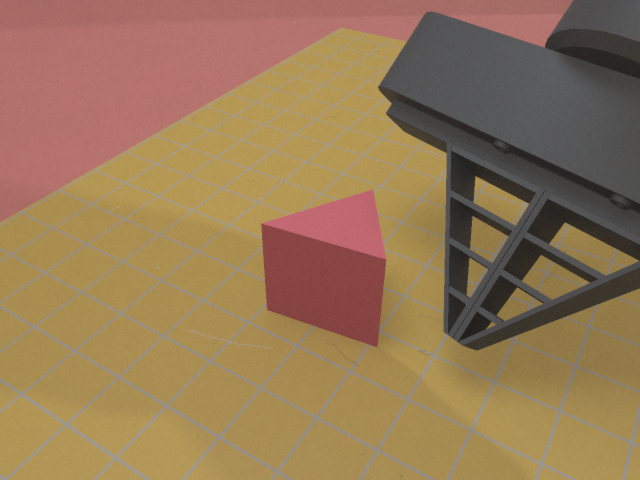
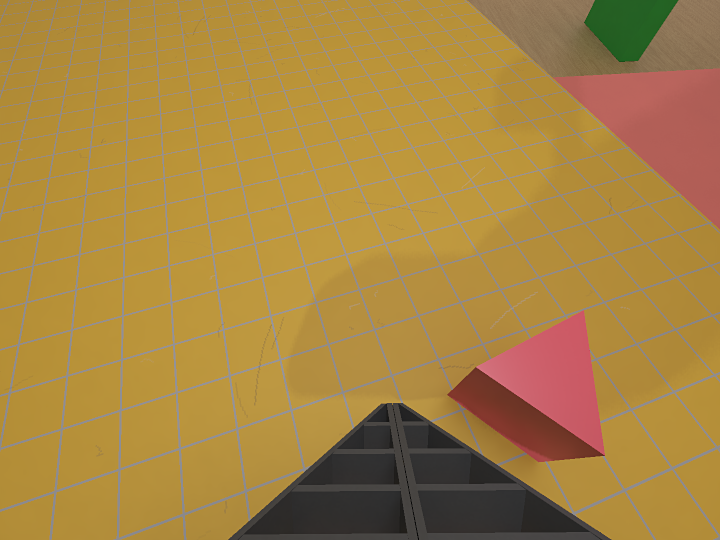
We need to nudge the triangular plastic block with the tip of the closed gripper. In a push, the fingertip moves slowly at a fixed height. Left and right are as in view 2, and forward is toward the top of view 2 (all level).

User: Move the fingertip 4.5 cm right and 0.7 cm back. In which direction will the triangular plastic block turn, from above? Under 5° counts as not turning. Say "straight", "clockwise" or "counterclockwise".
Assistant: counterclockwise
